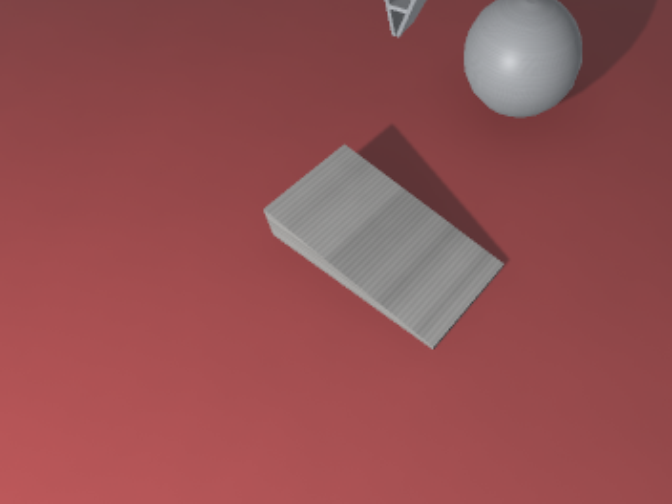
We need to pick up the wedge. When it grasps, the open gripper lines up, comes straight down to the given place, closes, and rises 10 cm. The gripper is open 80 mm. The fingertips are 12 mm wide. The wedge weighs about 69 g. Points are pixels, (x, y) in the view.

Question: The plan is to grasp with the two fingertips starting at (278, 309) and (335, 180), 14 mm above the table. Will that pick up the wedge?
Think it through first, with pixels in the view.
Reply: Way in: a finger hits the wedge at (325, 166).
Answer: No
